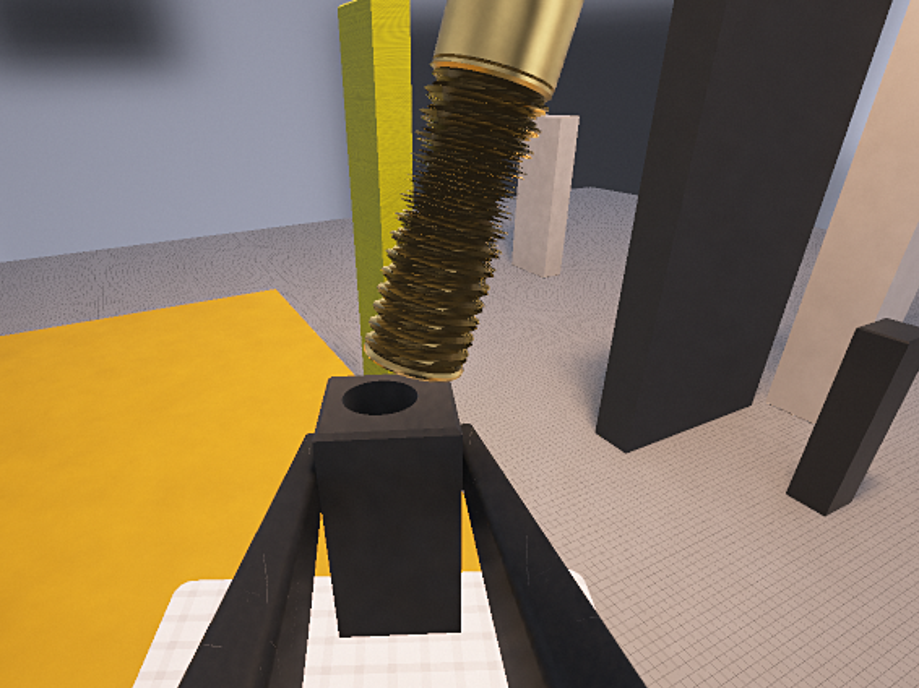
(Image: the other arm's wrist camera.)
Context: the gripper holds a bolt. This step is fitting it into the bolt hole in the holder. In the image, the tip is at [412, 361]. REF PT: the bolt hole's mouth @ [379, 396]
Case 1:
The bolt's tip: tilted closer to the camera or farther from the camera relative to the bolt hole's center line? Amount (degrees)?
3 deg closer
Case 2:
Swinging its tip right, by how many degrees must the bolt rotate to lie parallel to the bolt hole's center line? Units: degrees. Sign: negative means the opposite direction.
17
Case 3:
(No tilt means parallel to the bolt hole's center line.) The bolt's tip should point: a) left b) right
b
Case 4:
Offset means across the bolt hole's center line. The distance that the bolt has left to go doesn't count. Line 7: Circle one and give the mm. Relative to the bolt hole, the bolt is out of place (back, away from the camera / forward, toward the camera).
Forward, toward the camera, 34.4 mm
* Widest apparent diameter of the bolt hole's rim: 76 px
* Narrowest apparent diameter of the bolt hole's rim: 34 px
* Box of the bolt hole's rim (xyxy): [342, 380, 417, 415]
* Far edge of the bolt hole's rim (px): [379, 380]
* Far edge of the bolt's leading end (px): [409, 346]
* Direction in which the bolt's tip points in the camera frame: [-0.25, 0.89, 0.38]
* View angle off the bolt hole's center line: 63 deg
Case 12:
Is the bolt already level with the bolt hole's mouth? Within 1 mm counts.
No
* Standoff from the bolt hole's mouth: 24.6 mm
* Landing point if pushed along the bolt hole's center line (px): [416, 469]
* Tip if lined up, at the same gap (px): [373, 308]
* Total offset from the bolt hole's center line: 35.3 mm
